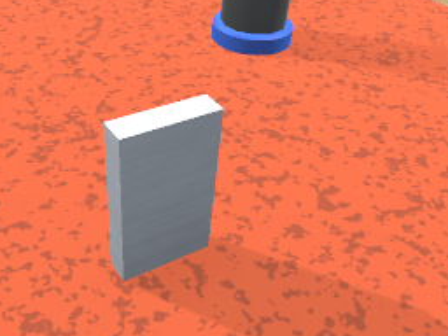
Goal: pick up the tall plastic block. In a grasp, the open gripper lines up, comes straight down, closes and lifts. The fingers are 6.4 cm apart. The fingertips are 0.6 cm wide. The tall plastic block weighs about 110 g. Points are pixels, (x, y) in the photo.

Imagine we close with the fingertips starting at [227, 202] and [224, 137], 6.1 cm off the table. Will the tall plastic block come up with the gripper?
No
